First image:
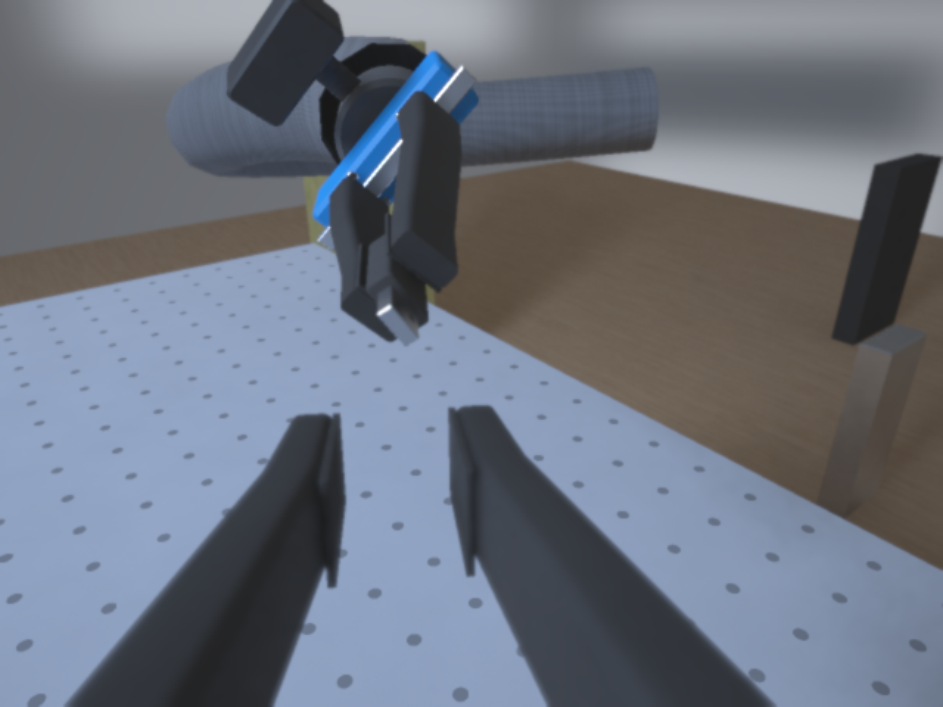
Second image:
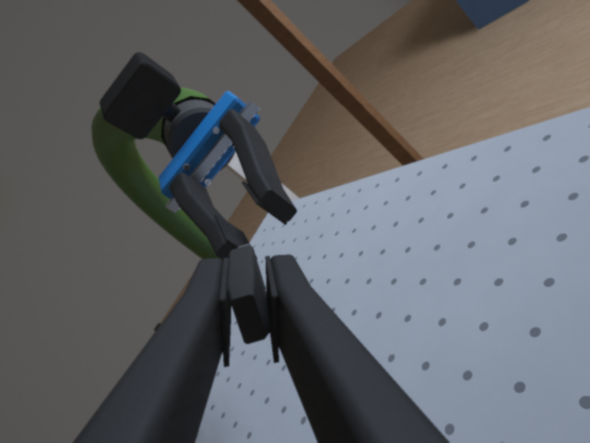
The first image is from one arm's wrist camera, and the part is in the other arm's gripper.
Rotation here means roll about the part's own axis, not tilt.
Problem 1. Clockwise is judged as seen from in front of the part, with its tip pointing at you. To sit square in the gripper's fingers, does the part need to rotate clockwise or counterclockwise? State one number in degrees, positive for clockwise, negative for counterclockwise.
-13.8
